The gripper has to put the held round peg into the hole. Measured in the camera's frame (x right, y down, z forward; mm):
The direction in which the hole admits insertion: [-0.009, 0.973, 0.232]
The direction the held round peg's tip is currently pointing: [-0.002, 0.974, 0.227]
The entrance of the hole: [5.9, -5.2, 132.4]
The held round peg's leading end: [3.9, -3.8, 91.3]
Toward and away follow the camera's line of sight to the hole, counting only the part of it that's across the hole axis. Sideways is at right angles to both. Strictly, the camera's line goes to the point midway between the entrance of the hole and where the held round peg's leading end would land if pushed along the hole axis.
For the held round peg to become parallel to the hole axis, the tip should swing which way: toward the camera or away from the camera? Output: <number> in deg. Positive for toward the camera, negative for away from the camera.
0
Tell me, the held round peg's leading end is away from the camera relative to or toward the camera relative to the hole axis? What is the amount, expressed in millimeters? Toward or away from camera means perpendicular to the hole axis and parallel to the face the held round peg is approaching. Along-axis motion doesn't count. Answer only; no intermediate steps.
40 mm toward
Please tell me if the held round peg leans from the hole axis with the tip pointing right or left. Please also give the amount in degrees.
0°
